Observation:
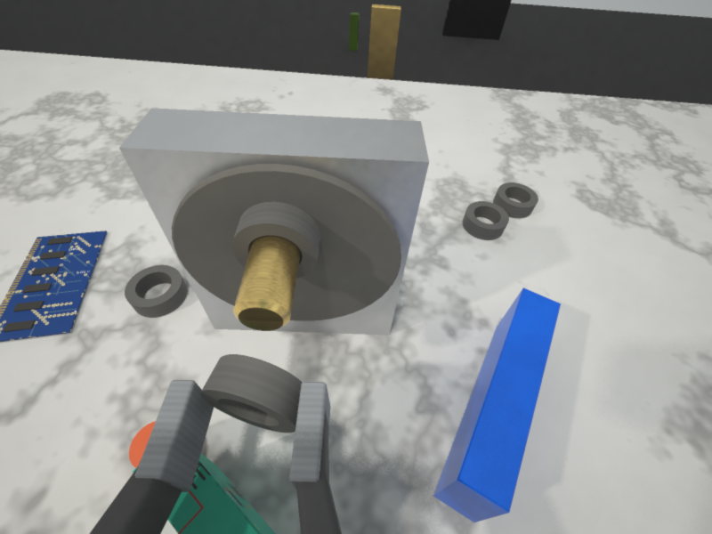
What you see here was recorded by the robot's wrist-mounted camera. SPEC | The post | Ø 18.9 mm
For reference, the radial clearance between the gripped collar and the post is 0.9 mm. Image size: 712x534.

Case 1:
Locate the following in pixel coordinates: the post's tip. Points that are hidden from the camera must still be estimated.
(261, 319)

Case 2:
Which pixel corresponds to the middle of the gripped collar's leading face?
(264, 378)

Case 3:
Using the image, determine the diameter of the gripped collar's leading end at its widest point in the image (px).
96

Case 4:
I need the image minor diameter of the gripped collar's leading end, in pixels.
29

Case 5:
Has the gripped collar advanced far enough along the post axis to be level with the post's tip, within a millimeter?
no

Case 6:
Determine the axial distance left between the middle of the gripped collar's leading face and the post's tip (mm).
13.6

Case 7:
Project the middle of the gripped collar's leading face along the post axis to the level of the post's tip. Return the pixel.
(271, 342)

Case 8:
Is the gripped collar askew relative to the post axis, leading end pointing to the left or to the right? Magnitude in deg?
14 deg right

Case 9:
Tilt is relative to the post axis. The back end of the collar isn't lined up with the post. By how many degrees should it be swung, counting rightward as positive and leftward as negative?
+14°

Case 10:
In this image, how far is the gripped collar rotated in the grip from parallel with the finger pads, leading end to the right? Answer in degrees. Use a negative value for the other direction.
+14

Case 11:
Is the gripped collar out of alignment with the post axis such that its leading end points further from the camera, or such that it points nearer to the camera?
nearer

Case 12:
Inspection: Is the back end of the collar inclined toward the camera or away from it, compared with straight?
The back end is inclined 5° away from the camera.

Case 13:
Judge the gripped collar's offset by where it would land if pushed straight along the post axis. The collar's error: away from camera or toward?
Away from the camera.

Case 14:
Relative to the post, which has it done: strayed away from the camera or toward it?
away

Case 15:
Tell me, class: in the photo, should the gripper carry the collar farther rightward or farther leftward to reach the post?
It should carry it farther leftward.

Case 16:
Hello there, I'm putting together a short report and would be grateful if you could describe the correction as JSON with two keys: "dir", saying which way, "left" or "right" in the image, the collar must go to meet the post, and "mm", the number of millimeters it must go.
{"dir": "left", "mm": 4.9}
